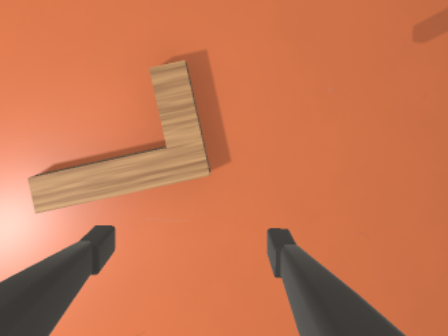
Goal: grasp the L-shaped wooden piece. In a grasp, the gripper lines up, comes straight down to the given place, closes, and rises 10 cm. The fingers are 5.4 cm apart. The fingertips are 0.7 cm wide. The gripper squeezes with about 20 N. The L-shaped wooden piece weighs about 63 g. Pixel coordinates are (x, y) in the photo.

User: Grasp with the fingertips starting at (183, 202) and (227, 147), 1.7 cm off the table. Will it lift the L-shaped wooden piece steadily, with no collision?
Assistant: No.
